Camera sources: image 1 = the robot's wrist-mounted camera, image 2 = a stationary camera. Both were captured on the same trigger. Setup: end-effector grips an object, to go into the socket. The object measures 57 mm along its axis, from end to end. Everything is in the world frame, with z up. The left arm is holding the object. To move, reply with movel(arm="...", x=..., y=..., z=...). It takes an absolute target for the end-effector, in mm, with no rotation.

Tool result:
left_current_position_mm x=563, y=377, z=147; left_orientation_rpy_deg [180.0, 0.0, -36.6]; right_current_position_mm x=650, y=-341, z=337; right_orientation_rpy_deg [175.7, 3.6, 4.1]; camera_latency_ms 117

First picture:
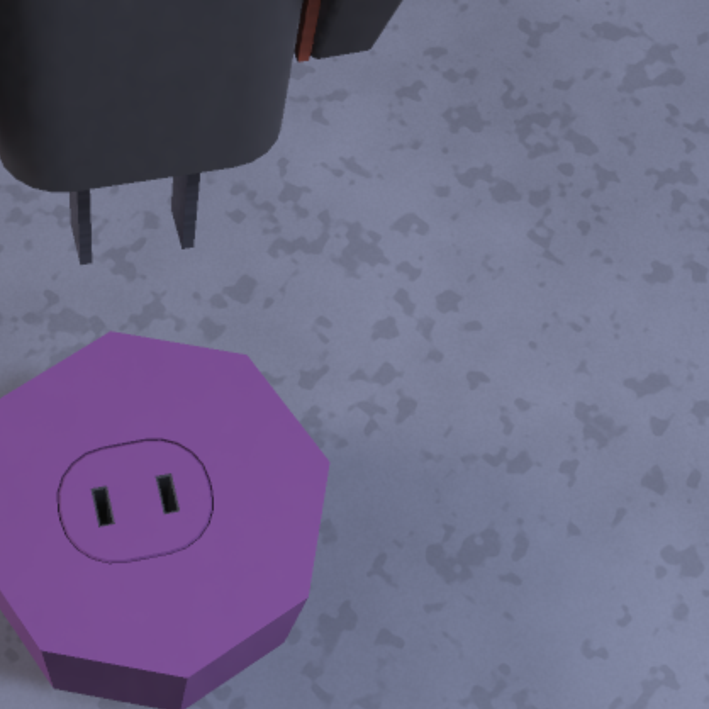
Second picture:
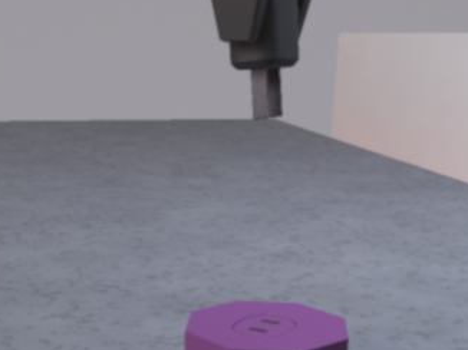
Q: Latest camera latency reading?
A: 117 ms
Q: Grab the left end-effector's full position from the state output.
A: x=563, y=377, z=147
